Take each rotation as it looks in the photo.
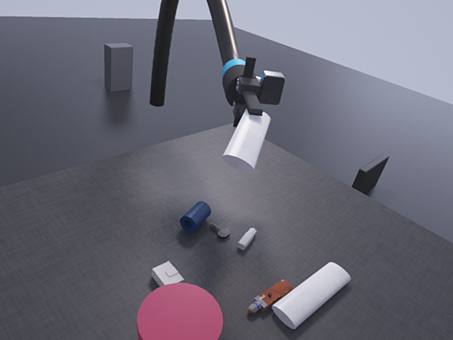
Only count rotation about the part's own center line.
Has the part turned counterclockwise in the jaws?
No
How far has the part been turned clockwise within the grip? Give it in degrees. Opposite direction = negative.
12.4
